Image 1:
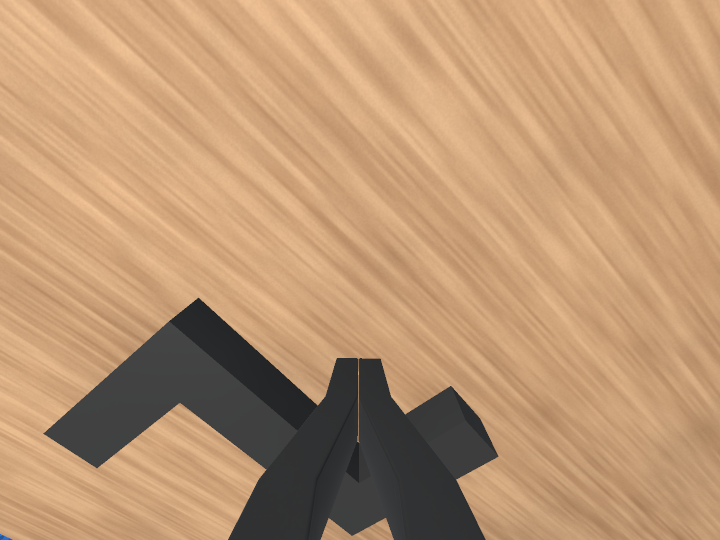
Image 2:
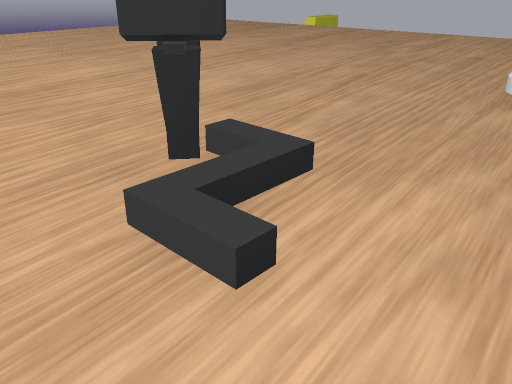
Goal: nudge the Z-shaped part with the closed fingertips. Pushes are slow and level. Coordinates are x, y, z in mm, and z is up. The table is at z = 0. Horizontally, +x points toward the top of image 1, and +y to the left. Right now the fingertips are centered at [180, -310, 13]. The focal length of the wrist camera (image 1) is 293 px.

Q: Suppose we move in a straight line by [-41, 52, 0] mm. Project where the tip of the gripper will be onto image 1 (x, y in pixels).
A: [236, 458]

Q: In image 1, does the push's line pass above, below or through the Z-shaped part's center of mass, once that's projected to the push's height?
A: Through it

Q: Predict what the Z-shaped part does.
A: It slides along with almost no turn.

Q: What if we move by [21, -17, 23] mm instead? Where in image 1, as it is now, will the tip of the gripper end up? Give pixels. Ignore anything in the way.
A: [417, 373]

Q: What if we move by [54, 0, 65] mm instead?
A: [354, 375]

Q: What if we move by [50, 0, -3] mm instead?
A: [358, 250]

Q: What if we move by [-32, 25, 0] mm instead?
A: [298, 442]

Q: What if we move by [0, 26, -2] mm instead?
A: [291, 375]
